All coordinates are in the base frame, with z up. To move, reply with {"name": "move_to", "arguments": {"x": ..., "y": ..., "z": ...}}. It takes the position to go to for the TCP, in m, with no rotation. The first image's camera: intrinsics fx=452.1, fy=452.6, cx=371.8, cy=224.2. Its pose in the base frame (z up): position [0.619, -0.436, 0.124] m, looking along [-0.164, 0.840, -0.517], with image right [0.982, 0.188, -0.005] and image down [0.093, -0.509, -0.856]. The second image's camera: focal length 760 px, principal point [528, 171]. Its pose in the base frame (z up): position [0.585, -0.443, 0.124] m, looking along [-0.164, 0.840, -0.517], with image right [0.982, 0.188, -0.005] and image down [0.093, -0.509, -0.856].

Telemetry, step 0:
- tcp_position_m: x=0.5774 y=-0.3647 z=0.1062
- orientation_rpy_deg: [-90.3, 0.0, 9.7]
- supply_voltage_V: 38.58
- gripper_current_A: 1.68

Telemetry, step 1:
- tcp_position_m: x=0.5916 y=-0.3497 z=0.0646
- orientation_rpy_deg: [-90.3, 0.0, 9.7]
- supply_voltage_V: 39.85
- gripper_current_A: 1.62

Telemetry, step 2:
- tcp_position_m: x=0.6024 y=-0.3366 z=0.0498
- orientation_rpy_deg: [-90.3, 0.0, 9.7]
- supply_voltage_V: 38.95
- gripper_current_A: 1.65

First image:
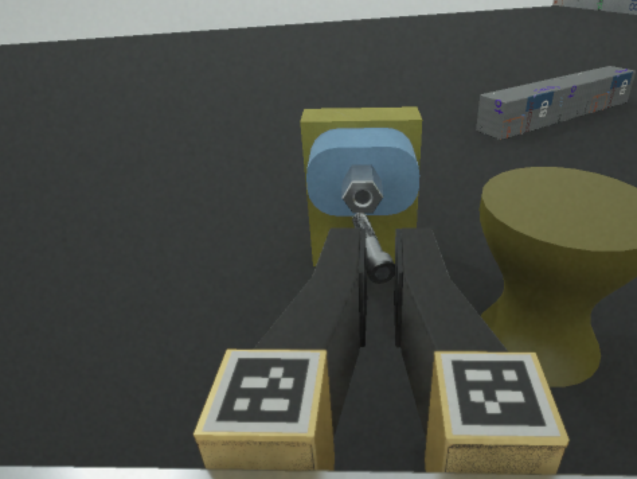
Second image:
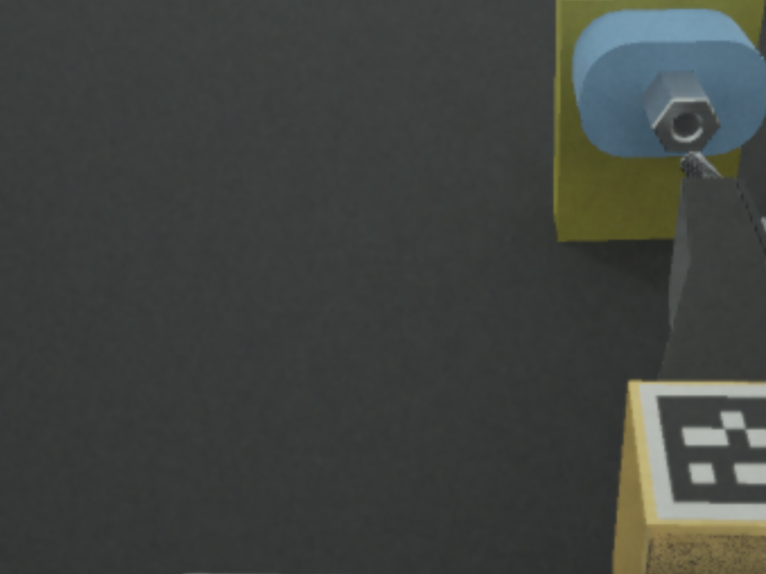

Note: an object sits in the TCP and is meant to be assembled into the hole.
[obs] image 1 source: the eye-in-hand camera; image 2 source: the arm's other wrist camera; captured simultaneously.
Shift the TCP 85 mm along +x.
{"name": "move_to", "arguments": {"x": 0.6874, "y": -0.3366, "z": 0.0498}}
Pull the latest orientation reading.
[-90.3, 0.0, 9.7]
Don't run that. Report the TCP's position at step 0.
x=0.5774 y=-0.3647 z=0.1062
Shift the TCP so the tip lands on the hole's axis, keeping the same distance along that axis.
{"name": "move_to", "arguments": {"x": 0.6036, "y": -0.3363, "z": 0.0516}}
